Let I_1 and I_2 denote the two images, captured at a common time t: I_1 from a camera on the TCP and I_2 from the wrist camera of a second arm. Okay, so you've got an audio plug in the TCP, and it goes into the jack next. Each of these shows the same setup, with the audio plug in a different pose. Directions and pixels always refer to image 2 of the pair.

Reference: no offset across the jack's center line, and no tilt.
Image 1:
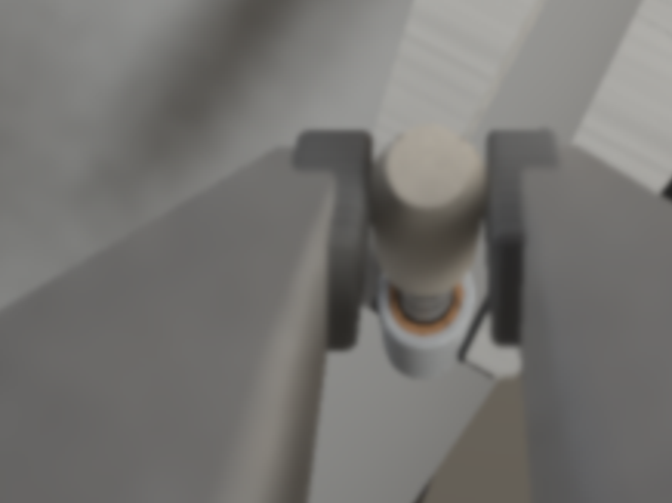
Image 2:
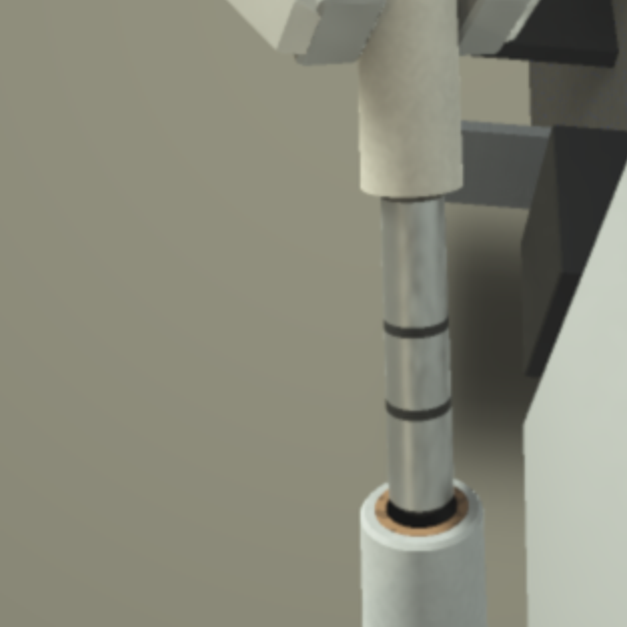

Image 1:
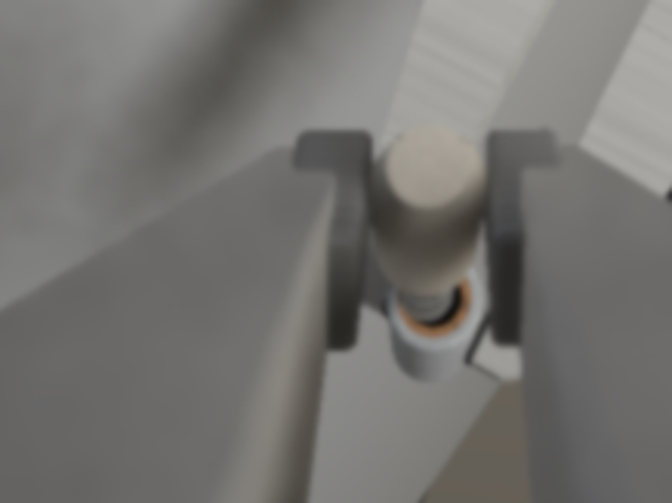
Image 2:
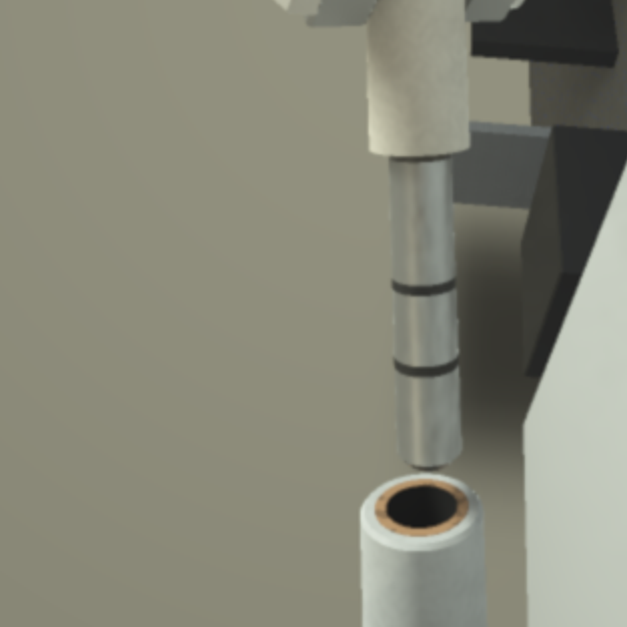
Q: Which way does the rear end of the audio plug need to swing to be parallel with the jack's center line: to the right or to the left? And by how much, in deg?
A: 0 deg
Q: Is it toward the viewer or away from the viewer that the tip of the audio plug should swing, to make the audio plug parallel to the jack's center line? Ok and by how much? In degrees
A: 0 deg
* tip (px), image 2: (429, 458)
